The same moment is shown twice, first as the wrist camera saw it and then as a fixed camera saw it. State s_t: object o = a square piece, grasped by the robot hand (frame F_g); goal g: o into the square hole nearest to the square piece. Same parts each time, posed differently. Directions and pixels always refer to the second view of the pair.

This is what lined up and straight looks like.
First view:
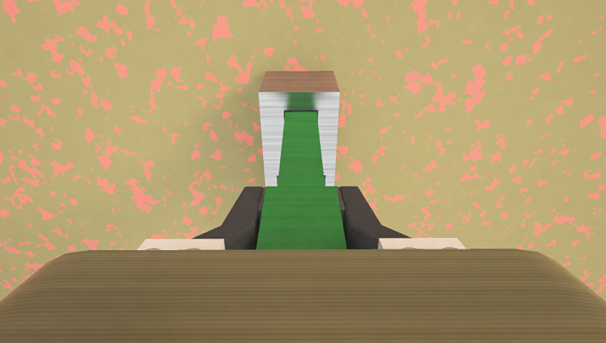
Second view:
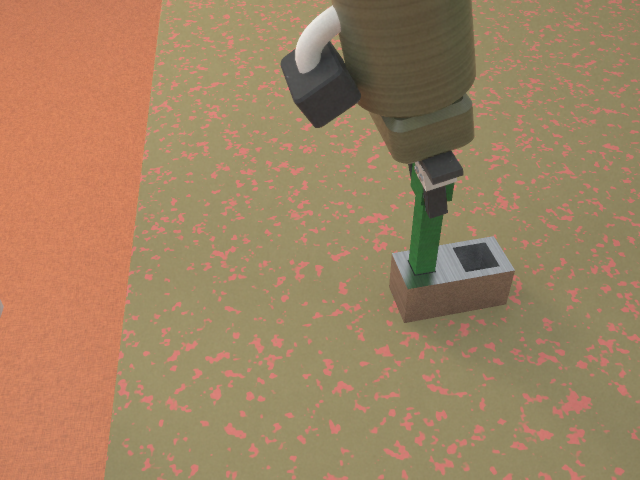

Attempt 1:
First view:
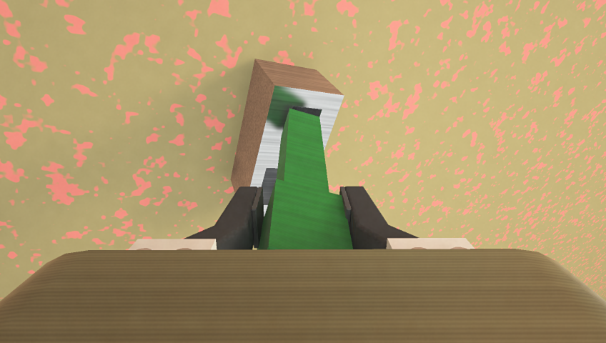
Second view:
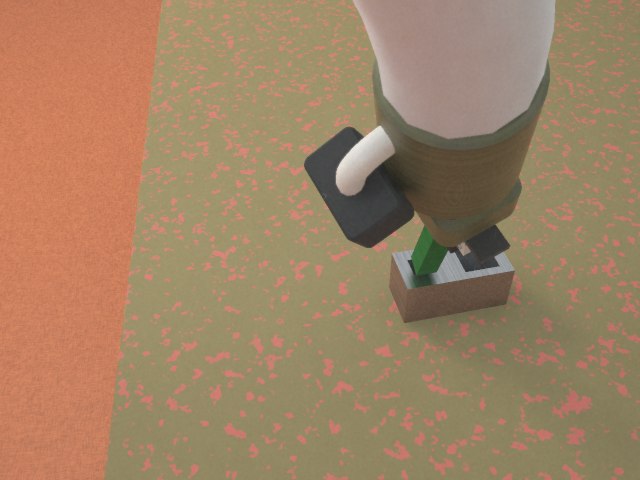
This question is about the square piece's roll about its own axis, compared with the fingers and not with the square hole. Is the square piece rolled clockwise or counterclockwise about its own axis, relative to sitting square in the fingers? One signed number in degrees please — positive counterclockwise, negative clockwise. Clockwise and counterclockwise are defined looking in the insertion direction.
-17.2
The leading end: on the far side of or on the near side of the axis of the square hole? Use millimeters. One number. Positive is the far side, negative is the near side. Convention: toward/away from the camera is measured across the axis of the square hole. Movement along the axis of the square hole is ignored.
-4
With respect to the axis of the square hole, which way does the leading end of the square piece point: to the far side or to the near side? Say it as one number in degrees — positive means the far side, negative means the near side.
20.0
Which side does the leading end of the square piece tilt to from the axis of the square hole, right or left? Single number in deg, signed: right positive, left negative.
-8.1
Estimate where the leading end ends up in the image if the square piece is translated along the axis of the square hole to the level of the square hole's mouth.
[422, 269]

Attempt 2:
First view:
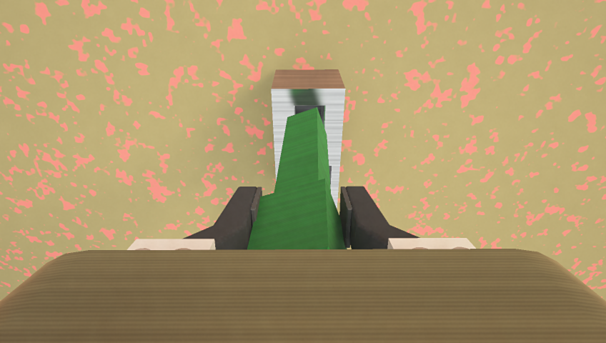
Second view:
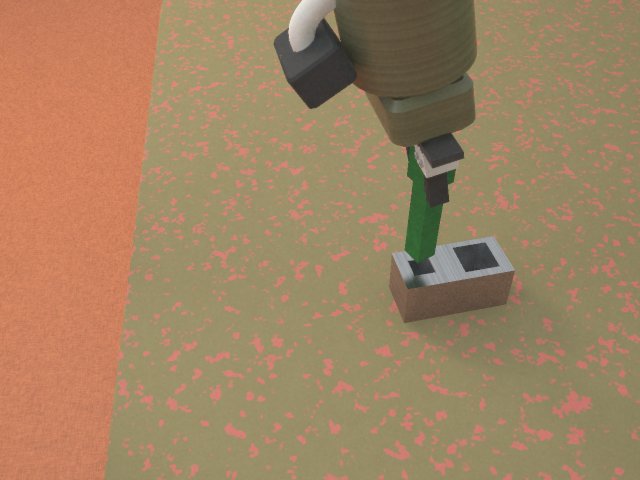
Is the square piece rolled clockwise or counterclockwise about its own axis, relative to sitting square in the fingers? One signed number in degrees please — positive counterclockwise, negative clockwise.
19.8
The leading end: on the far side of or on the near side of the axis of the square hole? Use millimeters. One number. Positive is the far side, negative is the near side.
-3
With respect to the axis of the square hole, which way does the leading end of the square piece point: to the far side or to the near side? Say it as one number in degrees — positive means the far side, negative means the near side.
1.8
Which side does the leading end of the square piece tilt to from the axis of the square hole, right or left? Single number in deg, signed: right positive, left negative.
-1.0
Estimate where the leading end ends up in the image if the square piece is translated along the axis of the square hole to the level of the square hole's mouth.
[417, 268]

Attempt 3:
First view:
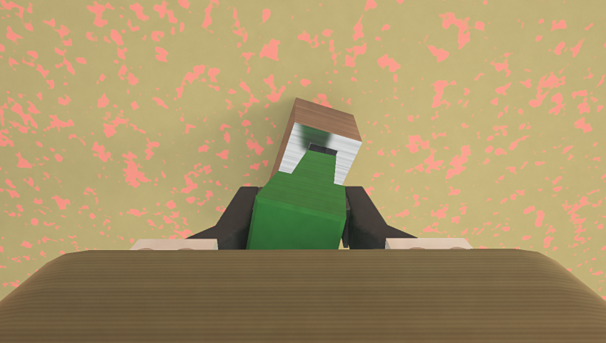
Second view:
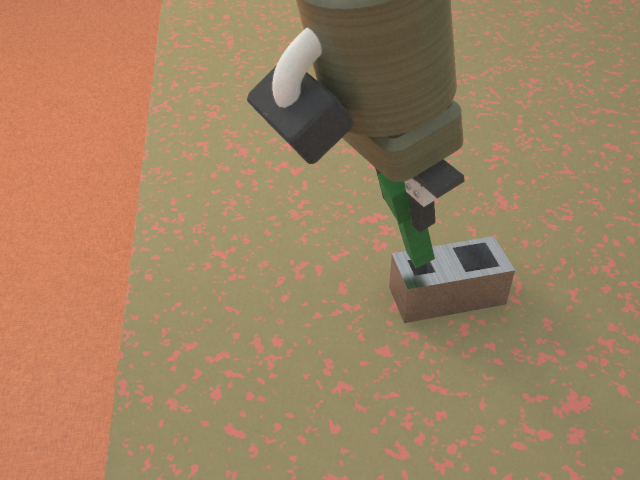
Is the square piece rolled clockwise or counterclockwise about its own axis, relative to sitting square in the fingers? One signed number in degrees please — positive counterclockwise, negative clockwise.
-11.8
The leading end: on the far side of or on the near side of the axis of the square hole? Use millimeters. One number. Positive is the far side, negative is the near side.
-3
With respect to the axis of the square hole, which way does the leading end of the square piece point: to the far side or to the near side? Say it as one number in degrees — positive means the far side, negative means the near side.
18.8
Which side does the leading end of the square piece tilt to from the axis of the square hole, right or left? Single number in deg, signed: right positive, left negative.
10.5
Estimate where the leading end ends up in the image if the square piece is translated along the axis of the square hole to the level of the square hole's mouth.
[419, 268]

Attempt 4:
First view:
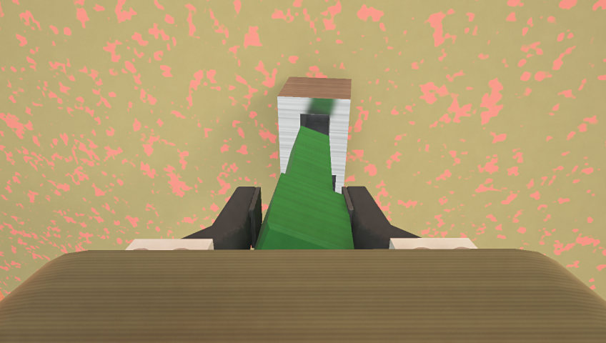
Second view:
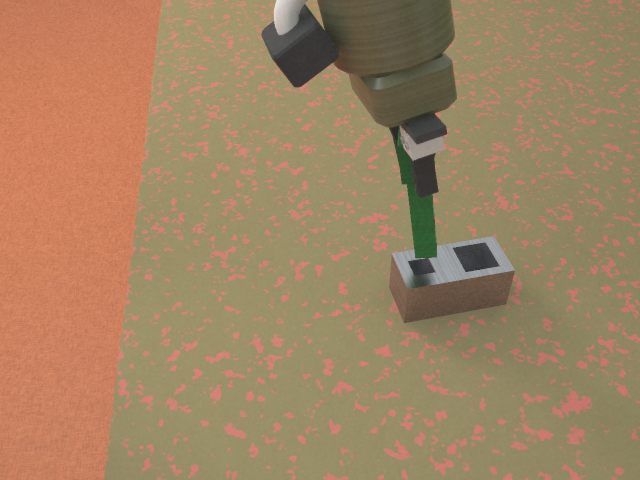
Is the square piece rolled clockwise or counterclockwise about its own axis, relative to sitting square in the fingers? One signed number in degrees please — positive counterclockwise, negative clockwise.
-20.4
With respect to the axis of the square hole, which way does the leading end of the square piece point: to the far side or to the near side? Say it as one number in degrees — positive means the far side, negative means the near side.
-0.8
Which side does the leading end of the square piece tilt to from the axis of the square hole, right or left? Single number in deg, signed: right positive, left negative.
9.6
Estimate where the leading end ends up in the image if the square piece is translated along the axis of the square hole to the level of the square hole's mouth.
[424, 266]

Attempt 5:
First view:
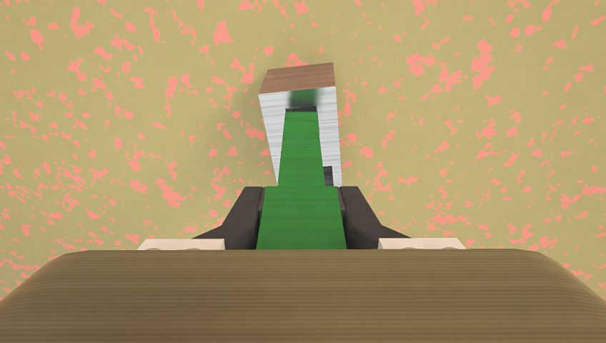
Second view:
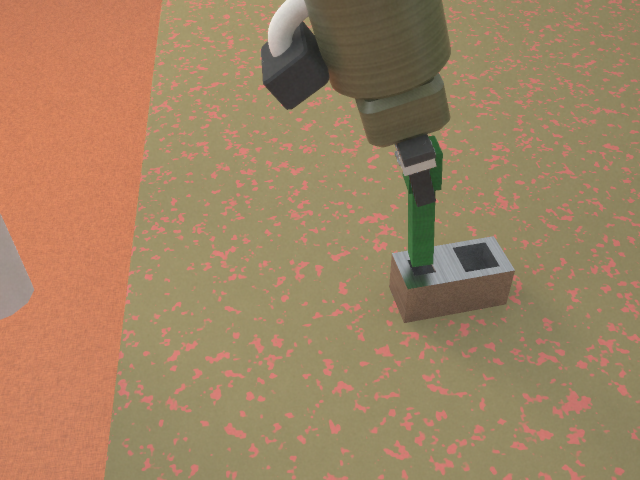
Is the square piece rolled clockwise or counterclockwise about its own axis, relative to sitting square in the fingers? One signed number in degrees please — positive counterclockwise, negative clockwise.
0.0
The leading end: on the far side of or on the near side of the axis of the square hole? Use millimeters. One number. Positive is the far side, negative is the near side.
-1
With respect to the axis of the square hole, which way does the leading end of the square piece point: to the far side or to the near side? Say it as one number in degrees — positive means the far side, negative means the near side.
-1.5
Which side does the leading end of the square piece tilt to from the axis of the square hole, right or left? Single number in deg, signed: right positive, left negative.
4.5
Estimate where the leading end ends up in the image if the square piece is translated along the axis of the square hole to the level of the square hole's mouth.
[419, 266]
